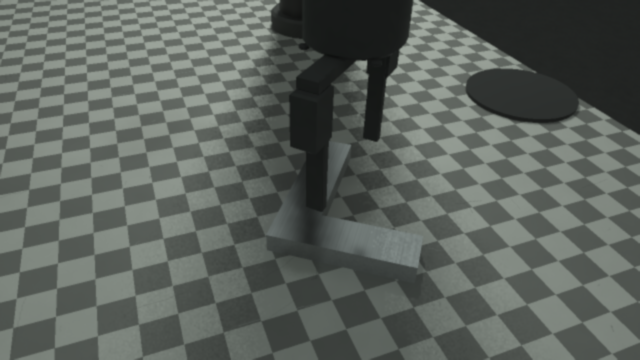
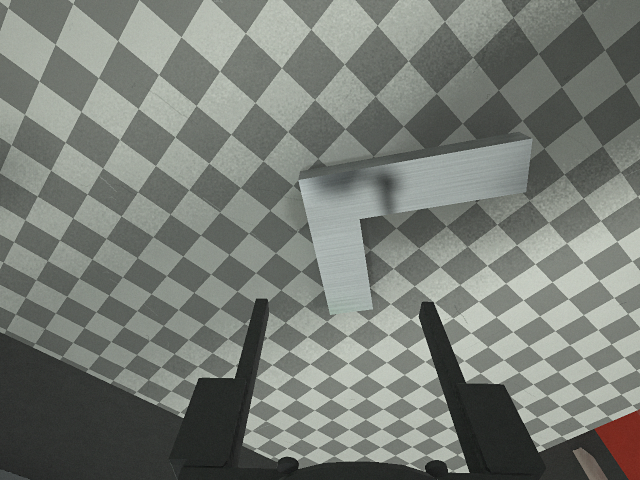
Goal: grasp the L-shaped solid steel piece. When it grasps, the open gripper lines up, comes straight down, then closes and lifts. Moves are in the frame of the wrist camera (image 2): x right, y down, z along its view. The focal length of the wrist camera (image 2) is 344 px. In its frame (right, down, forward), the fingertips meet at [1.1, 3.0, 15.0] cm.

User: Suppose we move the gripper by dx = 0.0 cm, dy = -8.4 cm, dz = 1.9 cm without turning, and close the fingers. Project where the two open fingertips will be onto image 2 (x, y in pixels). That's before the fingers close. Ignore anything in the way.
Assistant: [274, 128] and [408, 130]

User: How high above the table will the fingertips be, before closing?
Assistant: 0.3 cm

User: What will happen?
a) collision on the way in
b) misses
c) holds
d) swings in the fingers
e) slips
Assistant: b

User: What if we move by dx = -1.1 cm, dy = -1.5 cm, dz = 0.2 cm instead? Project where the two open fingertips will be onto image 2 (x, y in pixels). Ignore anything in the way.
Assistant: [244, 273] and [394, 276]

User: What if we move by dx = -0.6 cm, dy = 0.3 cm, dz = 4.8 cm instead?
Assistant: [271, 296] and [385, 298]

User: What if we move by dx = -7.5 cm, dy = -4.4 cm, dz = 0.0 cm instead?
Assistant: [96, 205] and [247, 208]

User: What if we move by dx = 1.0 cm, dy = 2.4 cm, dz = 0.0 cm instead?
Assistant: [291, 362] and [442, 366]
